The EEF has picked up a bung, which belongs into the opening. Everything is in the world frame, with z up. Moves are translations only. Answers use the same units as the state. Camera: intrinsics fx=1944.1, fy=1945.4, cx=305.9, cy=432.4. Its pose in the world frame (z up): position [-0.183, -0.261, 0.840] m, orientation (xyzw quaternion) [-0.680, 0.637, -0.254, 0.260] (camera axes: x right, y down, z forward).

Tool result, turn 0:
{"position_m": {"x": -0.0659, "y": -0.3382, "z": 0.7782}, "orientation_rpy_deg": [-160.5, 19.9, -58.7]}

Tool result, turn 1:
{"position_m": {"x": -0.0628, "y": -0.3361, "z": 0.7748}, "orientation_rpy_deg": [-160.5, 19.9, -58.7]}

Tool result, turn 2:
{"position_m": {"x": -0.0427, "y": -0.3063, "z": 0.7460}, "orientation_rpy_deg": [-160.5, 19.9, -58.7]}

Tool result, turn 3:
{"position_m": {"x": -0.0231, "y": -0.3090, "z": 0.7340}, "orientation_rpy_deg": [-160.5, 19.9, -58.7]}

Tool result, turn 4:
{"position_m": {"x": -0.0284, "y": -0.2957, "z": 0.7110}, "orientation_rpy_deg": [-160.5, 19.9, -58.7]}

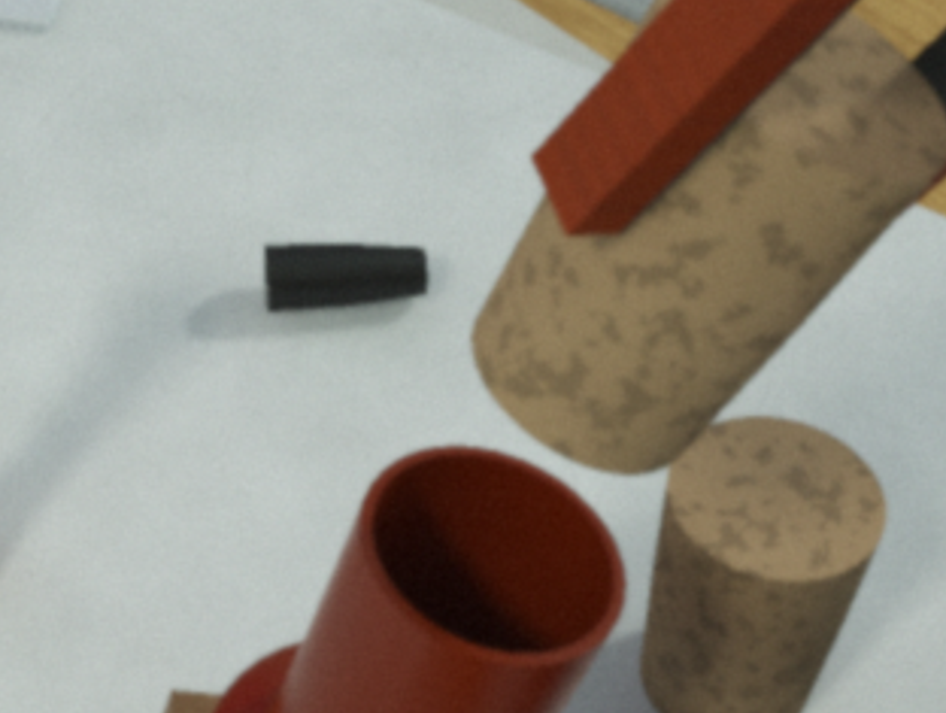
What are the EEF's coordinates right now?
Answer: {"x": -0.0284, "y": -0.2957, "z": 0.7110}
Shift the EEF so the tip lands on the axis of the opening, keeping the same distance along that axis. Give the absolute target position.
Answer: {"x": -0.0297, "y": -0.2952, "z": 0.7112}
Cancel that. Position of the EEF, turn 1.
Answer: {"x": -0.0628, "y": -0.3361, "z": 0.7748}
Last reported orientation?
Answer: [-160.5, 19.9, -58.7]
